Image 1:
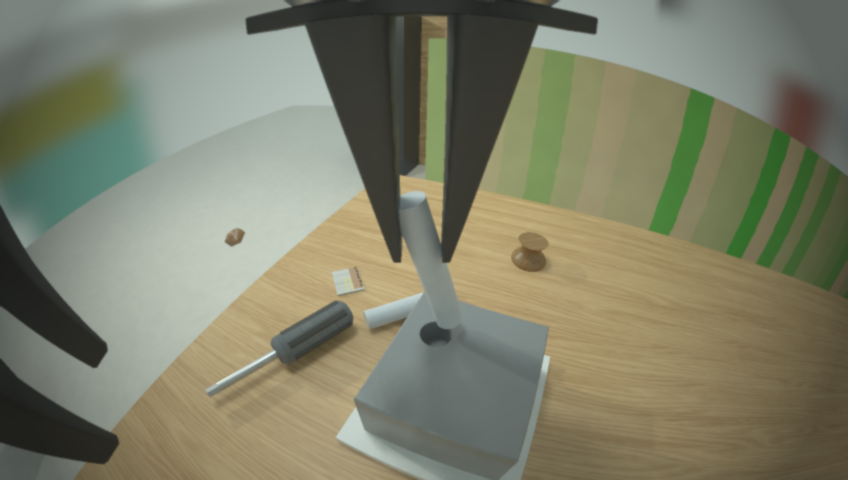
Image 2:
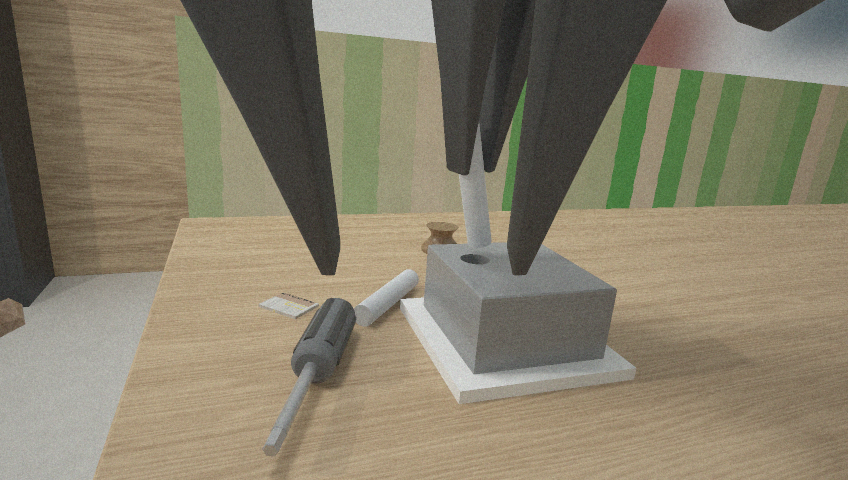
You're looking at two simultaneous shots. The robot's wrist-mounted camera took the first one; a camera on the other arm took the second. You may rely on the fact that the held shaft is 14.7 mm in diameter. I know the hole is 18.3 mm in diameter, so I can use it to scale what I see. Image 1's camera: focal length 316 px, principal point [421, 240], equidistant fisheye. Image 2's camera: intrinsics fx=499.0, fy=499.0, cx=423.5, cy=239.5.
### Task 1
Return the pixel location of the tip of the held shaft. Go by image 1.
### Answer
[449, 318]
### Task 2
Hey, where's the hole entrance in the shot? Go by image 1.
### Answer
[435, 333]
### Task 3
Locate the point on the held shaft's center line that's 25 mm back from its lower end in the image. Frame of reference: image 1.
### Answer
[438, 286]
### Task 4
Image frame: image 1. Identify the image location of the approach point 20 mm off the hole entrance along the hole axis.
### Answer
[437, 309]
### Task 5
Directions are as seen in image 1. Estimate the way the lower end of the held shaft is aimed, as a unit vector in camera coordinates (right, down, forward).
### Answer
[0.28, 0.79, 0.55]
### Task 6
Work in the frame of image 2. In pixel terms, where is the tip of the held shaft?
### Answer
[479, 241]
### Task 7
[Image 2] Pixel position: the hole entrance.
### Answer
[475, 259]
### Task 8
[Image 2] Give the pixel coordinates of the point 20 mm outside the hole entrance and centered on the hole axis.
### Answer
[478, 227]
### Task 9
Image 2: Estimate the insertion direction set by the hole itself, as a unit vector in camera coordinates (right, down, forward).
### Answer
[-0.07, 0.95, 0.30]
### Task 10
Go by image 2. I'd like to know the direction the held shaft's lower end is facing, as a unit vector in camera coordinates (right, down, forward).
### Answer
[0.15, 0.87, 0.48]
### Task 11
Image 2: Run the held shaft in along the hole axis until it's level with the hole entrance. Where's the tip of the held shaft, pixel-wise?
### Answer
[478, 255]
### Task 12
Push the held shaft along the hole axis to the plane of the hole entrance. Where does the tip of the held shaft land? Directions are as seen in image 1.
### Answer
[448, 328]
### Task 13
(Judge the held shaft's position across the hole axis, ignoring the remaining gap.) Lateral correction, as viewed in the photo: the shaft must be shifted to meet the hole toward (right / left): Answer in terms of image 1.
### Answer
Left
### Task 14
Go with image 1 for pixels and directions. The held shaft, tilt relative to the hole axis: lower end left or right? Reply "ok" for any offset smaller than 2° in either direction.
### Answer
right
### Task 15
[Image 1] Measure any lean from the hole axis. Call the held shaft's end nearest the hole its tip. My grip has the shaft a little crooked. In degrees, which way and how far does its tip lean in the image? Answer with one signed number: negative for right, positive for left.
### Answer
-17°
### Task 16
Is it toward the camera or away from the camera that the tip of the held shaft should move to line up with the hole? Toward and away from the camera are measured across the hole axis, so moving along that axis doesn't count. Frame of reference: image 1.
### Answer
toward
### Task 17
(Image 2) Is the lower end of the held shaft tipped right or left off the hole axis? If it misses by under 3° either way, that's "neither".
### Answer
right
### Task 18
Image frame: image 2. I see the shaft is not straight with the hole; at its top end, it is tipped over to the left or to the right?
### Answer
It is tipped to the left.
